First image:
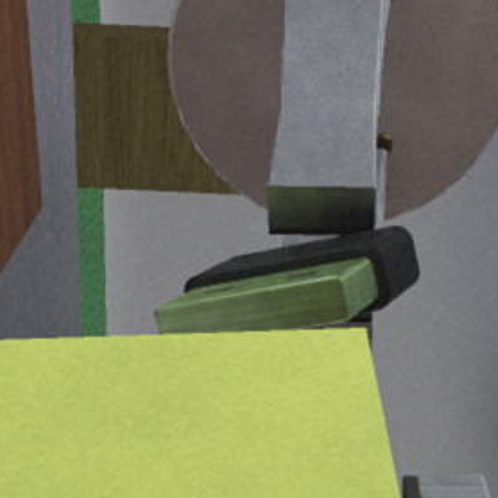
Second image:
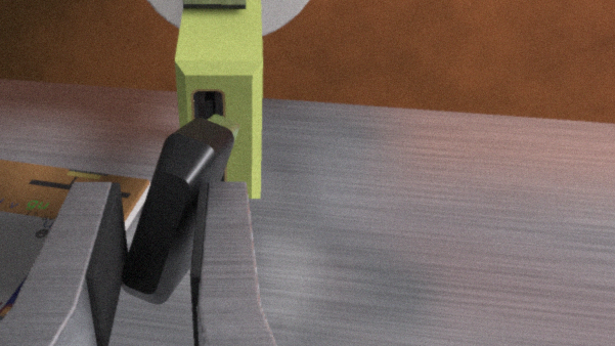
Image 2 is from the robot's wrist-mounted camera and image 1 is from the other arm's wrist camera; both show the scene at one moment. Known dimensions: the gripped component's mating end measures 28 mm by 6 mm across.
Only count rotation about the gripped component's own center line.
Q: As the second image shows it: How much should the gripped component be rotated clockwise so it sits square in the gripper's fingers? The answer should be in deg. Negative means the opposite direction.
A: -19
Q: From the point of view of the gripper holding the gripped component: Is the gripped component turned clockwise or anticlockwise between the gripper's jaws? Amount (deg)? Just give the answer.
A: Clockwise, 19°
